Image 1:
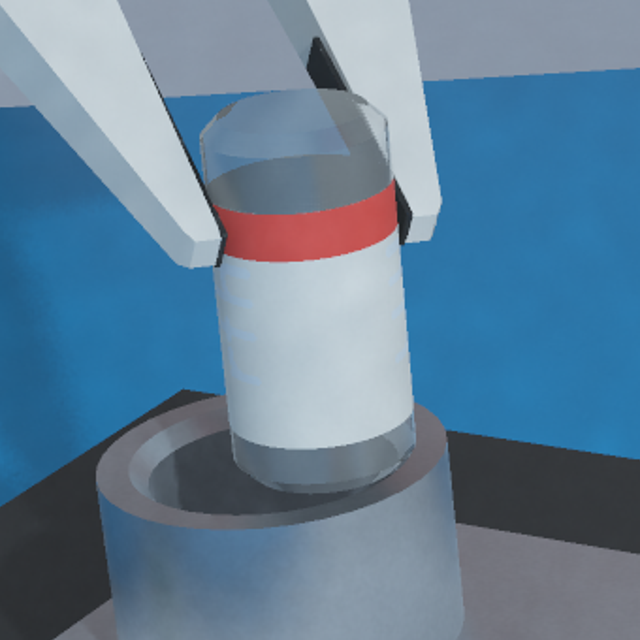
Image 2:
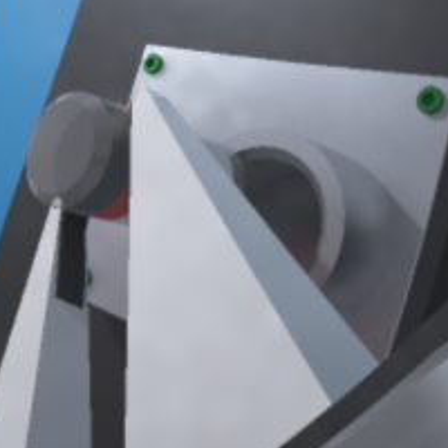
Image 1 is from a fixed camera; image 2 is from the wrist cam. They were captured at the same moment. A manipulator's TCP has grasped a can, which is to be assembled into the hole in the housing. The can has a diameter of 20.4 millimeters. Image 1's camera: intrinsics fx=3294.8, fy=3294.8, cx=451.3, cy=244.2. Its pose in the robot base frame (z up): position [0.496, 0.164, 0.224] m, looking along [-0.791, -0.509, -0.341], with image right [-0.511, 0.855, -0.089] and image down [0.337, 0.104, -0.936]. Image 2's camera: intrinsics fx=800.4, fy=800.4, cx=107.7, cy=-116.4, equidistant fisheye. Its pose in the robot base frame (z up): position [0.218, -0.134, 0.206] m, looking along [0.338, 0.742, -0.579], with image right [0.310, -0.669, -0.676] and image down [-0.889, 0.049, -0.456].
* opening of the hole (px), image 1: (271, 454)
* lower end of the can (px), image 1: (326, 463)
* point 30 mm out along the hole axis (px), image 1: (242, 207)
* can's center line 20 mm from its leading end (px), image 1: (310, 295)
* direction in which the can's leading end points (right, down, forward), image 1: [0.08, 0.94, 0.33]
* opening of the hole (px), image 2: (251, 227)
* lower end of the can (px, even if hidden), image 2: (208, 191)
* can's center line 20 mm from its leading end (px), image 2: (143, 172)
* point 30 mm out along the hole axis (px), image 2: (151, 200)
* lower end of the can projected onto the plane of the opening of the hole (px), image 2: (215, 193)
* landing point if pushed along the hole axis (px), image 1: (328, 482)

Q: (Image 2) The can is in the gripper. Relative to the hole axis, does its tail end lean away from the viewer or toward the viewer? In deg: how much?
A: 0 degrees

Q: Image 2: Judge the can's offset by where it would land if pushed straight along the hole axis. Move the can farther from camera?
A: No

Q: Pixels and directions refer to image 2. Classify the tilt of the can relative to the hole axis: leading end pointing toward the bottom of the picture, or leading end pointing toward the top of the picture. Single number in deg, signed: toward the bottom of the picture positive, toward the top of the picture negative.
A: -1

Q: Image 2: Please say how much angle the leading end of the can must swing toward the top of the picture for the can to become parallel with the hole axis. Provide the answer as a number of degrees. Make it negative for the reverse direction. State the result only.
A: -1

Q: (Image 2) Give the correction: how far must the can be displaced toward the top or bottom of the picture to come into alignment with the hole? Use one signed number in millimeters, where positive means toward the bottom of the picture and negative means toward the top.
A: +4.5 mm
